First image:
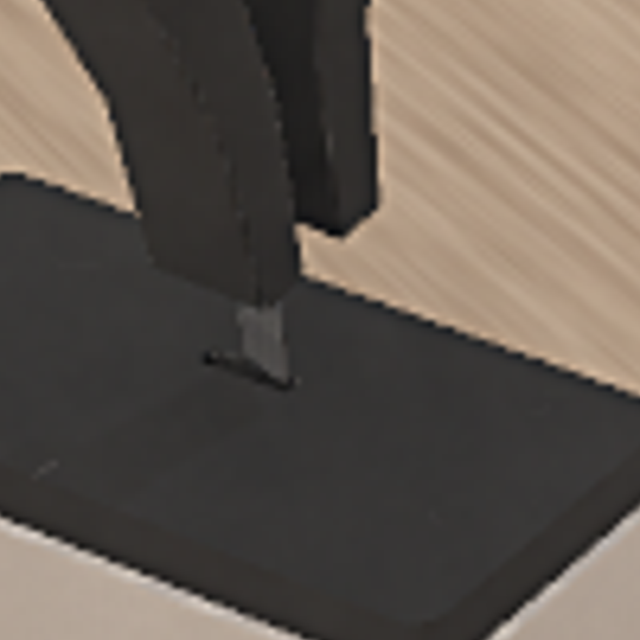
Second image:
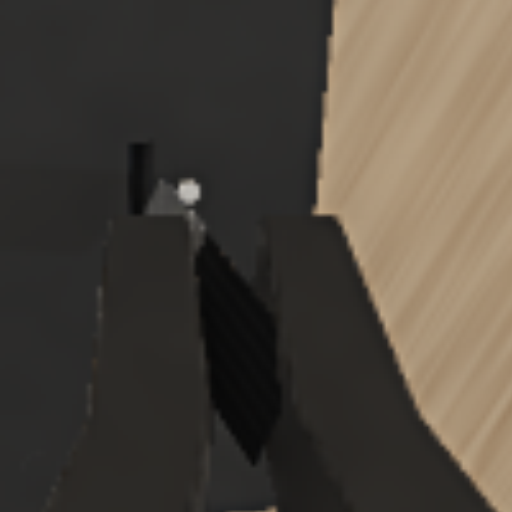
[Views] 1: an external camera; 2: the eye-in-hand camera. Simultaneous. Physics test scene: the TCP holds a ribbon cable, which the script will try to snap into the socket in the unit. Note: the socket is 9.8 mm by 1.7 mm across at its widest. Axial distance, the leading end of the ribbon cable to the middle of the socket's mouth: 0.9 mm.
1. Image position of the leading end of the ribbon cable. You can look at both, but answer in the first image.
(266, 367)
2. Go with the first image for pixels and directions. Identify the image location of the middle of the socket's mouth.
(247, 369)
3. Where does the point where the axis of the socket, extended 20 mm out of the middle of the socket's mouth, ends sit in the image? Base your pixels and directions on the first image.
(227, 183)
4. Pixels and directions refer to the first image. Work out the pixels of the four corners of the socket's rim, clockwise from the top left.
(199, 358), (211, 349), (296, 380), (284, 390)
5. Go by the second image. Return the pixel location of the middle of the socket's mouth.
(140, 194)
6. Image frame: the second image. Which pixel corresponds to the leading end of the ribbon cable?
(143, 222)
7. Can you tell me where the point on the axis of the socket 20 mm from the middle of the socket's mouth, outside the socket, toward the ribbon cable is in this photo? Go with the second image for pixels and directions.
(187, 350)
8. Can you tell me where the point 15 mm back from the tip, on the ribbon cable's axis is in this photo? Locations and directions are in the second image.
(209, 314)
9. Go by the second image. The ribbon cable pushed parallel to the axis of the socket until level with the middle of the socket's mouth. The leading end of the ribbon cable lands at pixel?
(141, 215)
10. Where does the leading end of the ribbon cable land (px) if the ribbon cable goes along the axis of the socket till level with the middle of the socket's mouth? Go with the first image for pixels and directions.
(267, 375)
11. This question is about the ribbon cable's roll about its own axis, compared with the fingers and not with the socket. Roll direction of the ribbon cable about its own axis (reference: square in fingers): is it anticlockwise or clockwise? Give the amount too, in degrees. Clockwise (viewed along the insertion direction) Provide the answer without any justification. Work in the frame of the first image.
23° clockwise
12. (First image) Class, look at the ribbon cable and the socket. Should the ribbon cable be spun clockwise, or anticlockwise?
anticlockwise
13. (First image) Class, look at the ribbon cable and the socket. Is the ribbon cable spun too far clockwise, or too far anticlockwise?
clockwise
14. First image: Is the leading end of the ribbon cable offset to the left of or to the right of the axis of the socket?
right
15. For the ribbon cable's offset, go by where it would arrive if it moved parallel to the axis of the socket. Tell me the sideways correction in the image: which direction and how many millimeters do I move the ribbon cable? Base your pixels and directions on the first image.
Left, 2 mm
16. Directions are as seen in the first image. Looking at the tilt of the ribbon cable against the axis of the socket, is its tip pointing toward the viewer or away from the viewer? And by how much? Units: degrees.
11° toward
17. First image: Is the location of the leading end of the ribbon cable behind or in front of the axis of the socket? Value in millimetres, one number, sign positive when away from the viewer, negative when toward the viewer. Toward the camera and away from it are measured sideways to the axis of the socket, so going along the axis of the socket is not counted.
-1
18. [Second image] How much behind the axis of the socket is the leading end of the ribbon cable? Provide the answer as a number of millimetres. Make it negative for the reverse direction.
2
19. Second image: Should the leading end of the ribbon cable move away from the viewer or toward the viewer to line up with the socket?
toward
